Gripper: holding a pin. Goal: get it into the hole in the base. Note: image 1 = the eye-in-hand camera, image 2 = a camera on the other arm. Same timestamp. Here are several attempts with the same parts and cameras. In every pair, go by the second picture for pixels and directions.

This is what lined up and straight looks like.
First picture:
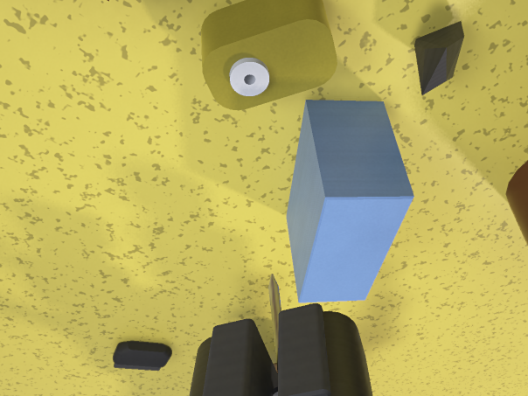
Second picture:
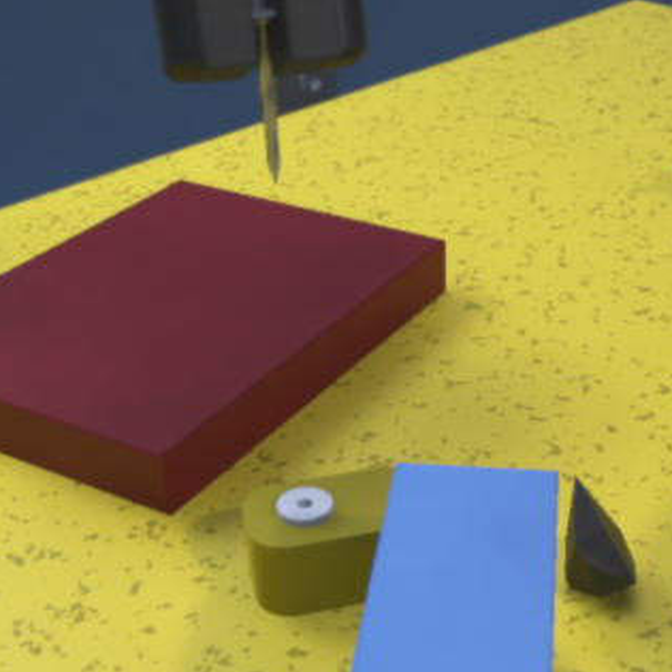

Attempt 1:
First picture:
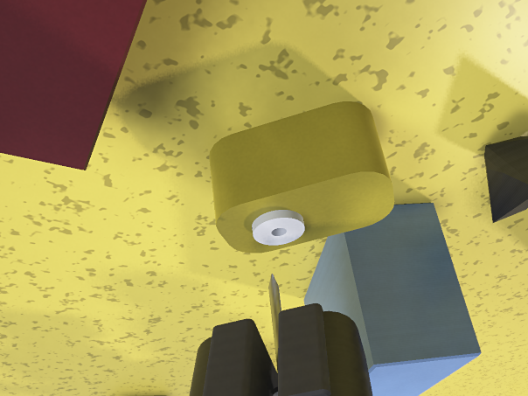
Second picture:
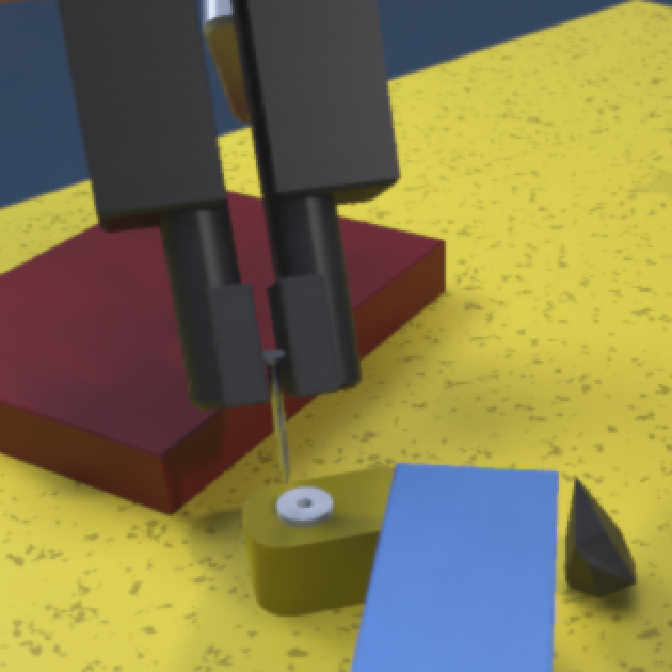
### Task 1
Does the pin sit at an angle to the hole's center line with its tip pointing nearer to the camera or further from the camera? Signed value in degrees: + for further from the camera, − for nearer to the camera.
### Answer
-7
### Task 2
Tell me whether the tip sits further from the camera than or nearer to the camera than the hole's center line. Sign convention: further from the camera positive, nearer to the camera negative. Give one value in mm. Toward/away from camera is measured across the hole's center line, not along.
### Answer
-4
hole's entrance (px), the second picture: [304, 503]
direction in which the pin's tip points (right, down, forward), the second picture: [0.04, 0.85, 0.53]
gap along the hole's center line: 8 mm
